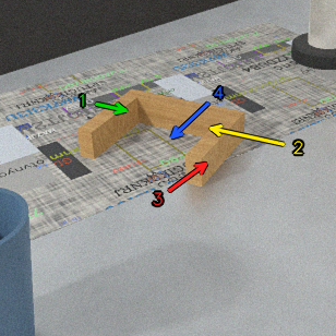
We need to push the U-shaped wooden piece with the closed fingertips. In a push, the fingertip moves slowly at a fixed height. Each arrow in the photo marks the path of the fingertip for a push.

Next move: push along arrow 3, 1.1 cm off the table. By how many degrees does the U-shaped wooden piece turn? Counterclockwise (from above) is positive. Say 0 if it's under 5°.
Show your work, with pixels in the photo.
The push goes from (169, 190) to (205, 164).
In the photo, it goes mostly right.
The center of mass is at (170, 127).
The push's line passes below the center of mass.
Pushing right, below the center of mass, turns it counterclockwise.
Answer: 11
